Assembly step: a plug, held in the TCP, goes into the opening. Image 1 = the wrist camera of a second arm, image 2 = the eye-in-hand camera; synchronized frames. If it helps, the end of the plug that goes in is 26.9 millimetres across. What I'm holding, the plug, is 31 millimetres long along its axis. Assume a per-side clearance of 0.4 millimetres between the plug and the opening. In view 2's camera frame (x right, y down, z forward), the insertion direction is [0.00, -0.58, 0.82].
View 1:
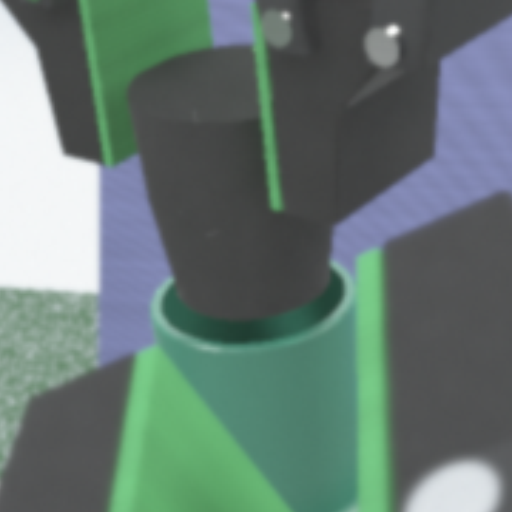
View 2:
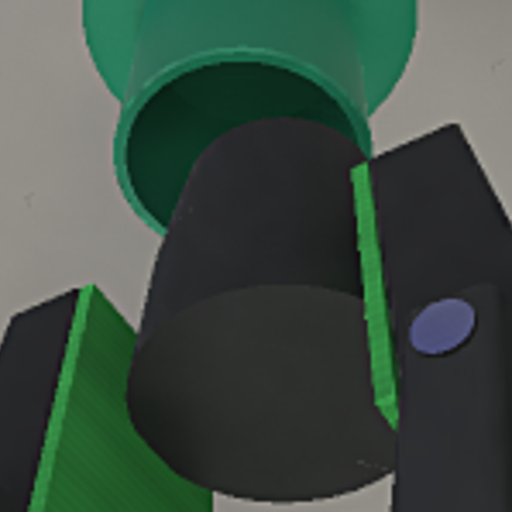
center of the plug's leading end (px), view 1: (253, 280)
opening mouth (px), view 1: (253, 295)
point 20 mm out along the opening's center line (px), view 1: (239, 173)
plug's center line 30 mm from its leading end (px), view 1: (232, 87)
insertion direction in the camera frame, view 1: [0.07, 0.89, 0.45]
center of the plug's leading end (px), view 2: (282, 199)
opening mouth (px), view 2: (243, 164)
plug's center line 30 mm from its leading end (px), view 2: (283, 394)
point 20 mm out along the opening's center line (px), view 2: (237, 275)
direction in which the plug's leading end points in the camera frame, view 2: [0.00, -0.58, 0.82]
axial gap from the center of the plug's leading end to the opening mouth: 5.1 mm
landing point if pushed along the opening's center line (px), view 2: (282, 173)
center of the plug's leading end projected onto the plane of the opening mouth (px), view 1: (257, 310)

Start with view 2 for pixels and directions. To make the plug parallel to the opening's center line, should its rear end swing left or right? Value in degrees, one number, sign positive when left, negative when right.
0

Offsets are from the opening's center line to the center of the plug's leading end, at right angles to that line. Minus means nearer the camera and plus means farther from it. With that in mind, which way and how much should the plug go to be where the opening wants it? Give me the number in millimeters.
-1.2 mm

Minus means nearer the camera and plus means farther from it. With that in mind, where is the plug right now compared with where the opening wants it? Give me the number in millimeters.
+1.2 mm

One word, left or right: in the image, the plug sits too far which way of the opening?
right

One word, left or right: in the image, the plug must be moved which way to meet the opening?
left

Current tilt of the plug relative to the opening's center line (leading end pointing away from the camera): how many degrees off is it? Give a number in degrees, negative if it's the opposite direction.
0

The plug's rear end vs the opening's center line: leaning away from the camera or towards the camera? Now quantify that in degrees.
0 degrees

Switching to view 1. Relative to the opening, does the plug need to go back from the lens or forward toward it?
Back from the lens, 4.9 mm.

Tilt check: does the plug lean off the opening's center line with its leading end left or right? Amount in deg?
0 degrees
